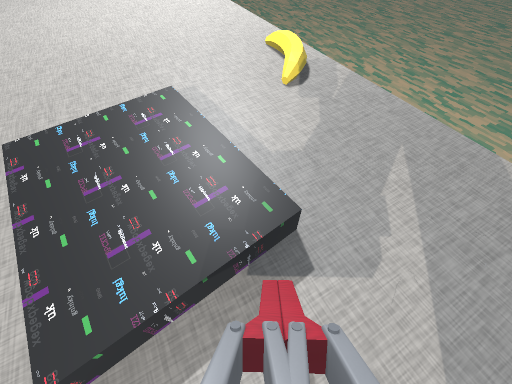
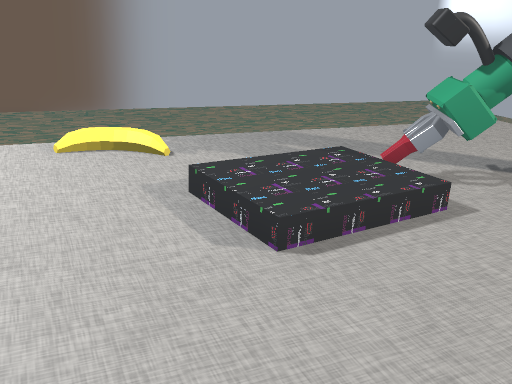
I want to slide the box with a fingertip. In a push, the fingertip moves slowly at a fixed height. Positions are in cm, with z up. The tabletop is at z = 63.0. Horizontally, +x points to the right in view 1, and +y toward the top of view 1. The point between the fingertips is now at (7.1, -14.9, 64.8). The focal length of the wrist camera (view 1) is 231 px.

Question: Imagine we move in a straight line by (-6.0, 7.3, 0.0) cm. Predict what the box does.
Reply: It slides, and turns counterclockwise by about 10° (seen from above).

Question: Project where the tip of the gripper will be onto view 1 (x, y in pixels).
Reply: (195, 194)

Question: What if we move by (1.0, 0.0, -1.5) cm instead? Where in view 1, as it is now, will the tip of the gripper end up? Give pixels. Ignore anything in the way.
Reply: (290, 298)
